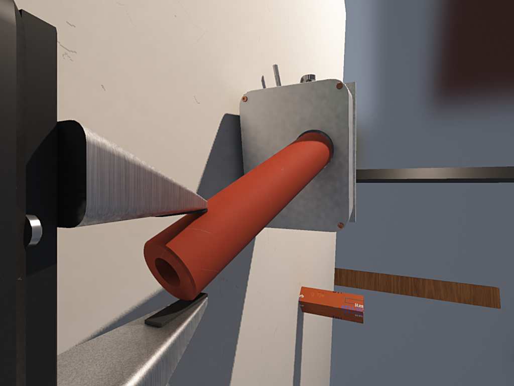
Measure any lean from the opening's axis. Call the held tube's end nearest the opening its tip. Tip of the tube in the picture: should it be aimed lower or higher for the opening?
lower
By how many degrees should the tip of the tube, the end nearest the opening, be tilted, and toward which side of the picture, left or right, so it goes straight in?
11° to the left
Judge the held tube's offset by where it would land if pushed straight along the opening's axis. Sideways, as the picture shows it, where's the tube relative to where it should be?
Too far right
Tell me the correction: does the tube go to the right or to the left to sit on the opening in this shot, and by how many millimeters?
To the left, 1.4 millimeters
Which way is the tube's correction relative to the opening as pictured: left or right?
Left
